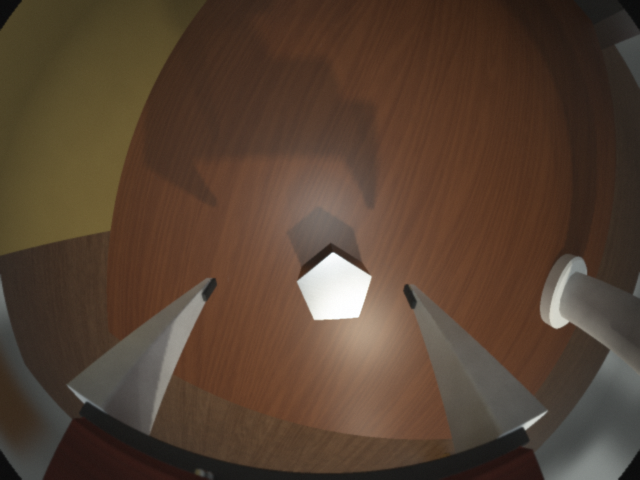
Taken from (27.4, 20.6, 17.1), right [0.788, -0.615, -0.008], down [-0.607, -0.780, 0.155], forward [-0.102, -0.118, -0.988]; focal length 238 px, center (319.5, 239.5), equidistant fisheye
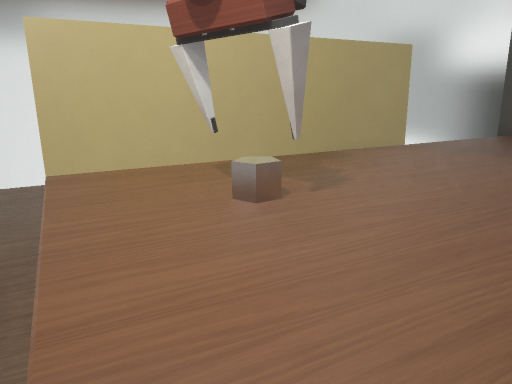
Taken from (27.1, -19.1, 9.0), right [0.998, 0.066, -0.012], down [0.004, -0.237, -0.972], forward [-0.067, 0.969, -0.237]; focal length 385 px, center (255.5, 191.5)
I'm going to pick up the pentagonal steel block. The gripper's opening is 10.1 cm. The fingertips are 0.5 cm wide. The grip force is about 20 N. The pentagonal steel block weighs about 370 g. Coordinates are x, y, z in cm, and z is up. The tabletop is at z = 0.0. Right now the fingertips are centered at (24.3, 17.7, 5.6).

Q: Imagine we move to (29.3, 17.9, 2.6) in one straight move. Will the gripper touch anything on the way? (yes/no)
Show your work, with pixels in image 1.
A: Path of the gripper's tip: (308, 286) to (372, 218)
Height above the table: 5.6 cm to 2.6 cm
Nothing is in the way.
Answer: no

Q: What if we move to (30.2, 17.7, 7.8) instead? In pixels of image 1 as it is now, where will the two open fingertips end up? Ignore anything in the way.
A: (294, 215) and (505, 225)

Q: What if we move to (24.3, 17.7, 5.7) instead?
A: (216, 281) and (403, 287)

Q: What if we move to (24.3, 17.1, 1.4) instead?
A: (246, 269) and (389, 273)
